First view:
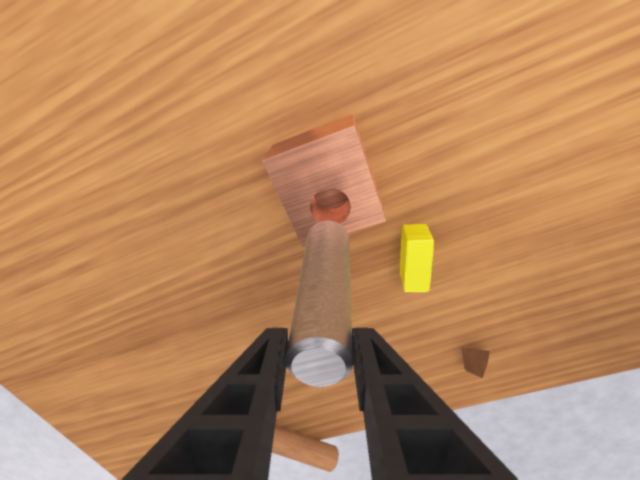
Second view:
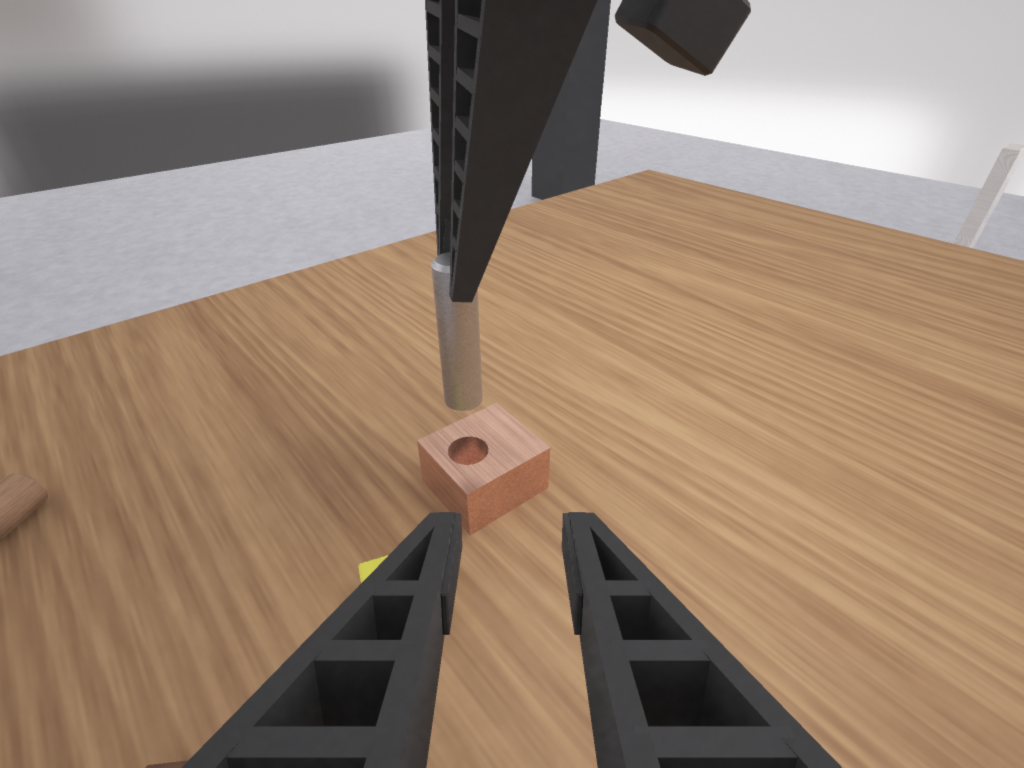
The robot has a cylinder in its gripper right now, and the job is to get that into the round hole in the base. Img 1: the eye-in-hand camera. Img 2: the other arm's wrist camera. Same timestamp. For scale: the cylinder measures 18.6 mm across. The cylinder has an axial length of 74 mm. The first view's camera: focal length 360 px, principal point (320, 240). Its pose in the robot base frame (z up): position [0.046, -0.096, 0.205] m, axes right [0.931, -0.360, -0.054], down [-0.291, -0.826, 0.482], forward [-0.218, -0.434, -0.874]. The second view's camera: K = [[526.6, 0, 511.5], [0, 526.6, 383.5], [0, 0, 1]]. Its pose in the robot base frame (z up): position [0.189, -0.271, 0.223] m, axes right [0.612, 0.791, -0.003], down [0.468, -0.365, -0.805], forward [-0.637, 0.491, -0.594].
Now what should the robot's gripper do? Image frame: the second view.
It's lined up and straight, so slide it straight in.
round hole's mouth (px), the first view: (330, 207)
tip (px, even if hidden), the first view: (328, 237)
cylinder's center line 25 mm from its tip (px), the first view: (325, 268)
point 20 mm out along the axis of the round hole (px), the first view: (329, 224)
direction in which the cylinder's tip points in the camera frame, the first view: [0.06, -0.48, 0.87]
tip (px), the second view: (463, 401)
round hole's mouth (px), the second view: (468, 450)
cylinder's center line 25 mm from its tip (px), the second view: (460, 359)
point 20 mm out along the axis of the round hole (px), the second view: (466, 421)
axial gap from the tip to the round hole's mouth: 32 mm
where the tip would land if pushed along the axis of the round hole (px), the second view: (467, 450)
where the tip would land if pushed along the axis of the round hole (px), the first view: (330, 208)
